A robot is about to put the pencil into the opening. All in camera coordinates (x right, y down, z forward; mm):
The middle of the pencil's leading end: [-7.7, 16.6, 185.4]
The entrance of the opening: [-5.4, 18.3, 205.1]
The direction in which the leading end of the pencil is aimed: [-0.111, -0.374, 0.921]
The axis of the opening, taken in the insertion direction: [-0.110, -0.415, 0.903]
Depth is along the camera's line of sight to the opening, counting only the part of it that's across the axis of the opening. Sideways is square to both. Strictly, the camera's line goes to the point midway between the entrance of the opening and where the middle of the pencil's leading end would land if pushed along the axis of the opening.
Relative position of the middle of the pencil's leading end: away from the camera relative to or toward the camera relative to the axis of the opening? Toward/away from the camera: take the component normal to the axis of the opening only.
Toward
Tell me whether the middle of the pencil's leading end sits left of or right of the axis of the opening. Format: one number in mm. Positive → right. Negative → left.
-3
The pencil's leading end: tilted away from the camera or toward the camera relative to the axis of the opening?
Away
